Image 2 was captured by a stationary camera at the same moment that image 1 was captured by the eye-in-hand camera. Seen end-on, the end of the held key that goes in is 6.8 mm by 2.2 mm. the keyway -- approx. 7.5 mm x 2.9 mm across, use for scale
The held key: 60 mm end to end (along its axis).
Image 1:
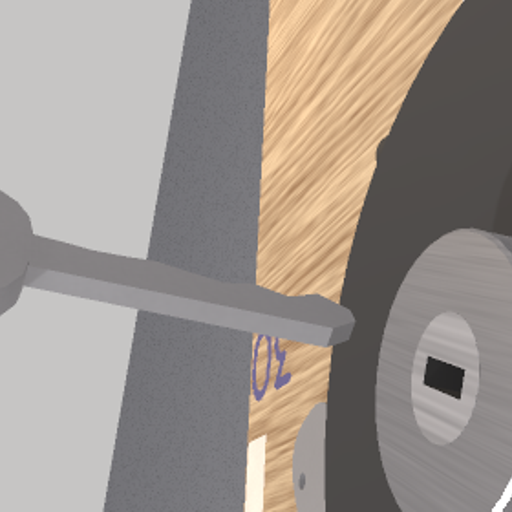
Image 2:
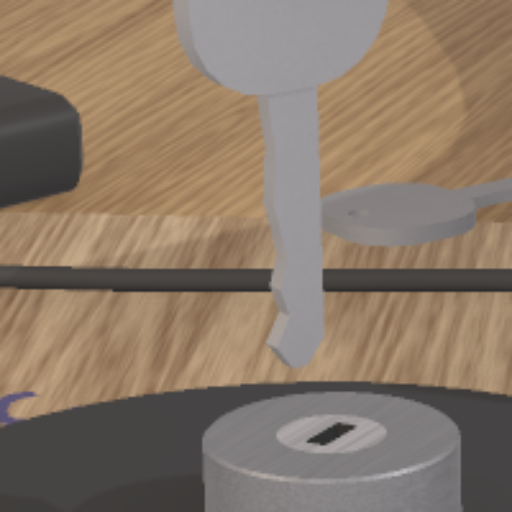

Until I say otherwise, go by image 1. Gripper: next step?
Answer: Twist the held key 25° counterclockwise, as seen from its back end. Move the held key 3.1 mm down in the image and 2.7 mm towards the camera. Then slide it straight in.
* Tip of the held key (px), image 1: [349, 324]
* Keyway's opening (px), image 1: [443, 377]
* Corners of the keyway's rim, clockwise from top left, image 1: [427, 355], [465, 369], [460, 400], [423, 384]
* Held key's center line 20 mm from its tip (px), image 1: [159, 285]
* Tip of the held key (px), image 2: [295, 363]
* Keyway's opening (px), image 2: [331, 434]
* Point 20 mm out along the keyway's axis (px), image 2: [326, 272]
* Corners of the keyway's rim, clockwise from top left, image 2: [304, 442], [337, 422], [358, 426], [325, 446]
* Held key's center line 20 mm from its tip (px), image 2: [289, 200]
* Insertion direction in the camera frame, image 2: [-0.02, 0.93, 0.37]
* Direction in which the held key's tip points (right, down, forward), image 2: [-0.03, 0.92, 0.39]
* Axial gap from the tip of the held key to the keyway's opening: 9.2 mm
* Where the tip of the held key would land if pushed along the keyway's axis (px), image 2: [297, 437]
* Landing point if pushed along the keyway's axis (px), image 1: [434, 343]
